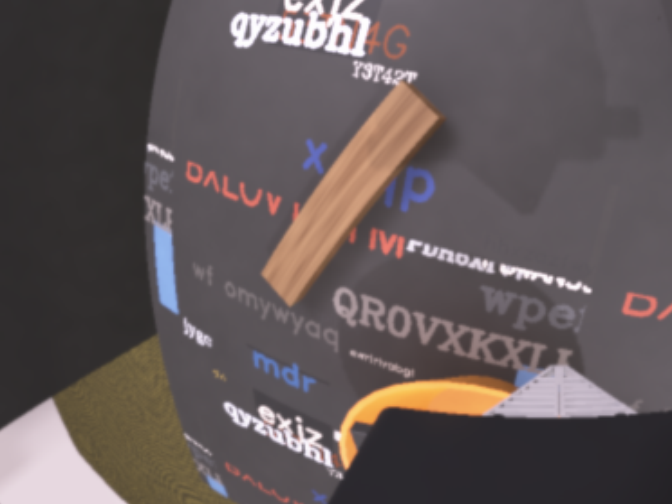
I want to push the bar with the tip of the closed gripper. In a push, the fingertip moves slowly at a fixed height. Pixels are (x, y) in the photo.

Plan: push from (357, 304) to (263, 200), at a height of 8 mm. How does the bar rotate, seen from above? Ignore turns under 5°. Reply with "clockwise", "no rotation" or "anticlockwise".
clockwise
